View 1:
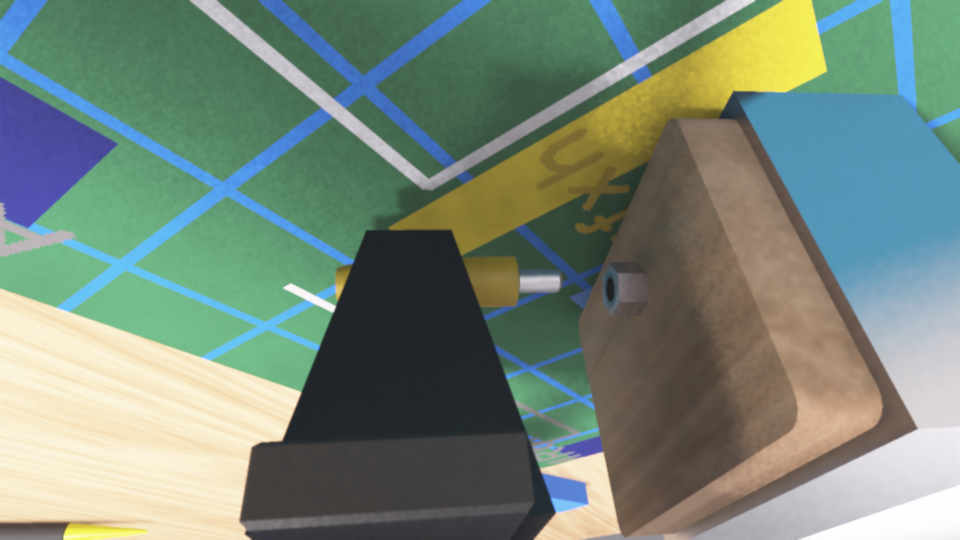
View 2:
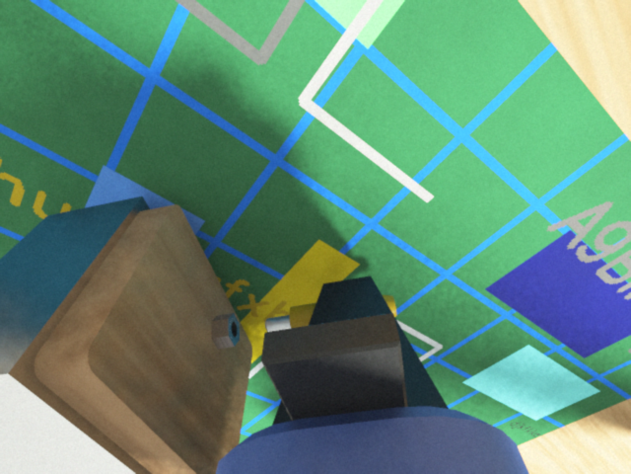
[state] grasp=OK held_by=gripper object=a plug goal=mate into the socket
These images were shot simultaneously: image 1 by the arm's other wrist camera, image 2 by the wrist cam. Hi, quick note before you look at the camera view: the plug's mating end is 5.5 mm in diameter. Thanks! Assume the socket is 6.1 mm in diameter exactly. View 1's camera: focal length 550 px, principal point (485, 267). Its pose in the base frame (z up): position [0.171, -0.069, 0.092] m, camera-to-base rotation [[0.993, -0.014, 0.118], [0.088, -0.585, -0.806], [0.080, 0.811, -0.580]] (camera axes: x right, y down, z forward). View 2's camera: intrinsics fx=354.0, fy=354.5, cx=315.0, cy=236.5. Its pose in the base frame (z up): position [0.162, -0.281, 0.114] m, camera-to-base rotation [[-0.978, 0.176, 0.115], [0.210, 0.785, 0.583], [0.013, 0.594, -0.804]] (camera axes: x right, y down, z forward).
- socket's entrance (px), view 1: (610, 289)
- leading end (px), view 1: (560, 280)
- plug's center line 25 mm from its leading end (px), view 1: (454, 282)
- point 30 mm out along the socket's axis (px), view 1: (486, 291)
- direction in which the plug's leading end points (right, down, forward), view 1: [0.99, -0.01, 0.12]
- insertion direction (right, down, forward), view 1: [0.99, -0.01, 0.12]
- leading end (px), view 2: (266, 325)
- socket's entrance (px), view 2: (234, 329)
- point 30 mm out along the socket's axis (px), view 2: (307, 318)
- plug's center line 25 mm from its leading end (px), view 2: (327, 316)
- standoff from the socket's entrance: 1.26 cm
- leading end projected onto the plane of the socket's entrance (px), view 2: (236, 330)
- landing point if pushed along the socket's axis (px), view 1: (611, 279)
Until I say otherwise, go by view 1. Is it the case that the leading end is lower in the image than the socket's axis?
no
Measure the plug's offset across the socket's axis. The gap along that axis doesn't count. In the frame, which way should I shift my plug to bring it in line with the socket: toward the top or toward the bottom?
bottom
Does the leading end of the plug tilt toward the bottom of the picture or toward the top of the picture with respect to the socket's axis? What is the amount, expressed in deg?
0.0°
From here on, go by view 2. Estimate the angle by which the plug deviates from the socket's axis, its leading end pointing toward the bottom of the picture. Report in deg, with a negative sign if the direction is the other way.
0.0
